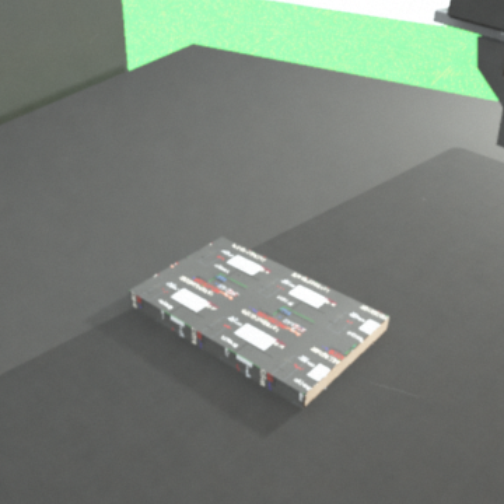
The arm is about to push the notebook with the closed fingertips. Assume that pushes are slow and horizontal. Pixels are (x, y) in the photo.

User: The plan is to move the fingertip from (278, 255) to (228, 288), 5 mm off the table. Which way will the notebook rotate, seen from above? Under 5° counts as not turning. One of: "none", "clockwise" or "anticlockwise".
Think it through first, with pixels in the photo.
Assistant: In the photo, it goes mostly left.
The center of mass is at (256, 310).
The push's line passes above the center of mass.
Pushing left, above the center of mass, turns it counterclockwise.
Answer: anticlockwise
